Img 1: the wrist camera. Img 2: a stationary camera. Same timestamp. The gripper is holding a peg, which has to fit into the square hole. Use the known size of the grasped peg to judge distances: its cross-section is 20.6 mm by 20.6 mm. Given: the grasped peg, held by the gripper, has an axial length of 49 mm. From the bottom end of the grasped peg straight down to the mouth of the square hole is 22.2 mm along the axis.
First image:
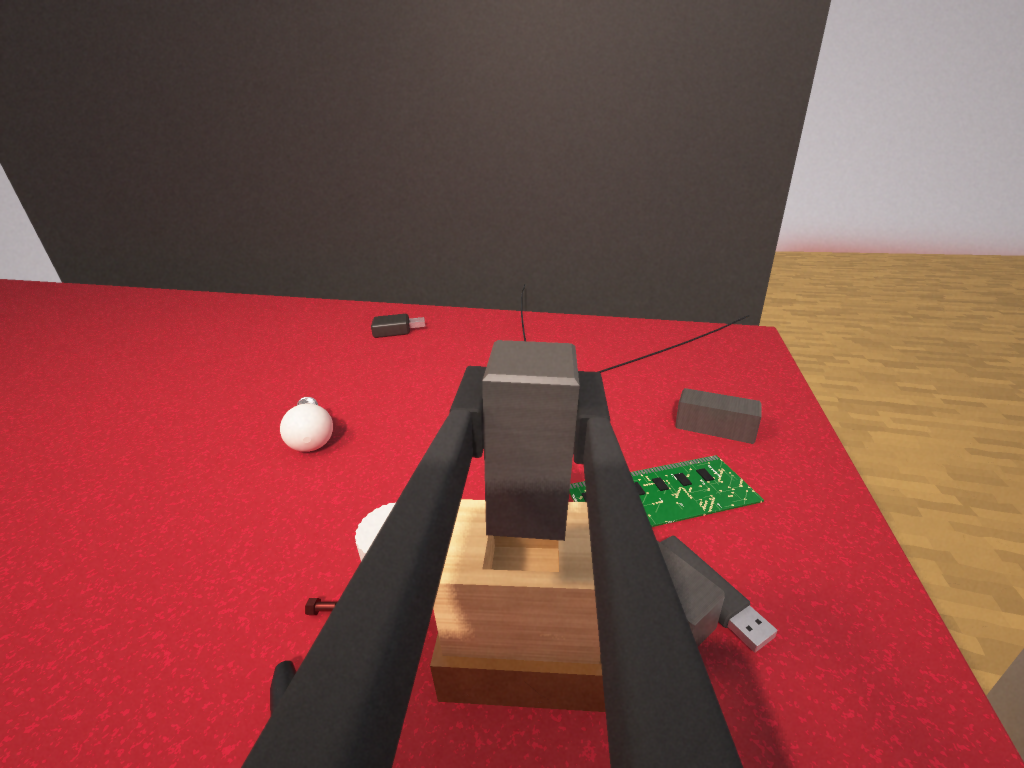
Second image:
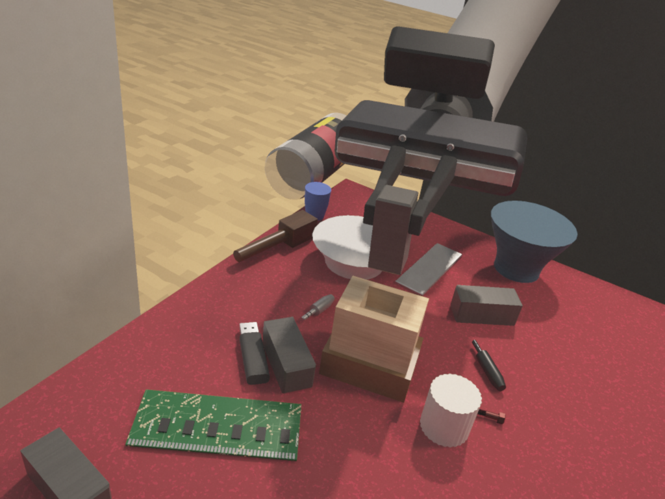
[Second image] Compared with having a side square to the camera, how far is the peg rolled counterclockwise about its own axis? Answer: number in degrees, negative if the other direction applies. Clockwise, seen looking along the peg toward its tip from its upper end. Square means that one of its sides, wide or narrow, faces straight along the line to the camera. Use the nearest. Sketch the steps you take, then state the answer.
Across its tip, its midline runs from (373, 260) to (402, 267)
Square to the camera, that would run from (373, 261) to (402, 265)
So it's rolled about 9° clockwise
Answer: -9
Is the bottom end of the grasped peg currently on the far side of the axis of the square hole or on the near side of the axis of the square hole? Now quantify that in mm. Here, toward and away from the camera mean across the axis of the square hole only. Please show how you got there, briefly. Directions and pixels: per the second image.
The second image: tip at (387, 263), square hole at (382, 301)
The first image: tip at (527, 511), square hole at (522, 540)
Let g be the gap along the axis, d the offset away from the second image's camera, and s the offset to the right in the second image
s ≈ -1.4 mm
In the second image it looks 23.7 mm out along the axis: 0.78 g + 0.62 d = 23.7
In the first image it looks 7.5 mm out along the axis: 0.68 g - 0.74 d - 0.02 s = 7.5
Solving: g = 22.2 mm, d = 10.3 mm
Answer: Far side, 10.3 mm
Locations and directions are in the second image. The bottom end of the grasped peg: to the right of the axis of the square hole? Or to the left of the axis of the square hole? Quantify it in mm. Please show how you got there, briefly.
Tip at (387, 263), square hole at (382, 301)
Gap along the axis ≈ 22.2 mm
Pushed straight in, it lands at (381, 291)
Its miss has a component of 2.2 px left
Scale that way ≈ 1.58 px/mm
Offset = 2.2 / 1.58 = 1.4 mm
Answer: Left, 1.4 mm
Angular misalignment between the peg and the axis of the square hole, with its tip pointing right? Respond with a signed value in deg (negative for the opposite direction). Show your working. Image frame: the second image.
Tip at (387, 263)
30 mm back along its center line: (393, 222)
If it were straight, that would be at (396, 223)
The difference has a component of 2.8 px left
At about 1.69 px/mm, that's 2.8 / 1.69 = 1.7 mm
Its upper end leans asin(1.7 / 30) = 3° that way, so its tip points right
Answer: 3
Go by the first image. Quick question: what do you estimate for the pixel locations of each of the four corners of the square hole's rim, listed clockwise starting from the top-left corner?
(491, 513), (558, 515), (559, 572), (482, 569)
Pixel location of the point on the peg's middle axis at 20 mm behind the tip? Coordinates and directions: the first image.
(529, 455)
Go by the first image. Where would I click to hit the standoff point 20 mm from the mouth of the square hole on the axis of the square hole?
(520, 493)
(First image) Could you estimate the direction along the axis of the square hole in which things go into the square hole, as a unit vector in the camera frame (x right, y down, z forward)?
[0.04, 0.89, 0.45]
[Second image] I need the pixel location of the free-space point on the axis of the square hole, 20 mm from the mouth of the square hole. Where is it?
(387, 276)
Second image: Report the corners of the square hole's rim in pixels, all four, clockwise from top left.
(369, 285), (404, 296), (395, 318), (359, 306)
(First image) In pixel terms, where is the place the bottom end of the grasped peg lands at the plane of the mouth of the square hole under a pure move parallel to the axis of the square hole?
(529, 566)
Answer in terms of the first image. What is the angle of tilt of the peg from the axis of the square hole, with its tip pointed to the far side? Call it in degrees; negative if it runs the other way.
1
